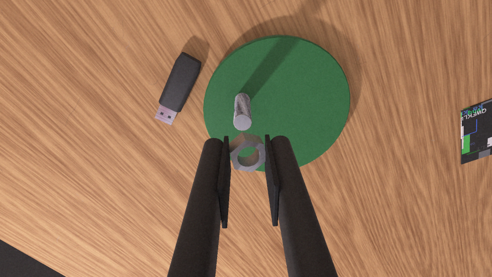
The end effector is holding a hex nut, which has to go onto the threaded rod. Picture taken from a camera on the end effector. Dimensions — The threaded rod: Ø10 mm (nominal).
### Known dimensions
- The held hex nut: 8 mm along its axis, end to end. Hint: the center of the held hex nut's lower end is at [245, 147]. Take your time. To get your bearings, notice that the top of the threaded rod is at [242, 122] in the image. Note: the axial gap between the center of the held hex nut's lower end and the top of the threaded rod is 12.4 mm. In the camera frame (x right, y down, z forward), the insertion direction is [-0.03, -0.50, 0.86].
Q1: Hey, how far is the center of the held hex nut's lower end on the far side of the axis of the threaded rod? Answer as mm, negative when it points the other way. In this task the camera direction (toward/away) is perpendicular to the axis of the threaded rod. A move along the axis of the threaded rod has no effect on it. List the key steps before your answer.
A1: Leading end at [245, 147], threaded rod at [242, 122]
Gap along the axis ≈ 12.4 mm
Pushed straight on, it lands at [245, 135]
Its miss has a component of 12.4 px away from the camera
Scale that way ≈ 1.65 px/mm
Offset = 12.4 / 1.65 = 7.5 mm
Answer: 7.5

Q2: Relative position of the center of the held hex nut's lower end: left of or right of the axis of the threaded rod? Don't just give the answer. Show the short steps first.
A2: Leading end at [245, 147], threaded rod at [242, 122]
Gap along the axis ≈ 12.4 mm
Pushed straight on, it lands at [245, 135]
Its miss has a component of 2.2 px right
Scale that way ≈ 1.87 px/mm
Offset = 2.2 / 1.87 = 1.2 mm
Answer: right

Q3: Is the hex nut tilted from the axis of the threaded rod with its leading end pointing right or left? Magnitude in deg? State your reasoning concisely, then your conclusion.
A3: Leading end at [245, 147]
10 mm back along its center line: [249, 158]
If it were straight, that would be at [245, 159]
The difference has a component of 4.1 px right
At about 2.18 px/mm, that's 4.1 / 2.18 = 1.9 mm
Its back end leans asin(1.9 / 10) = 11° that way, so its leading end points left
Answer: 11° left

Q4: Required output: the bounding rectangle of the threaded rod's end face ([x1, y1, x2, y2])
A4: [233, 114, 251, 130]

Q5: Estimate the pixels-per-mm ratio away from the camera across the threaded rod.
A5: 1.7

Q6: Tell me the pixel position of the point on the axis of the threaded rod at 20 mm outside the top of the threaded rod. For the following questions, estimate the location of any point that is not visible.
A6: [242, 142]

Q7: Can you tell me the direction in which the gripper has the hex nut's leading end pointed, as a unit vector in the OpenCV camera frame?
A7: [-0.22, -0.46, 0.86]
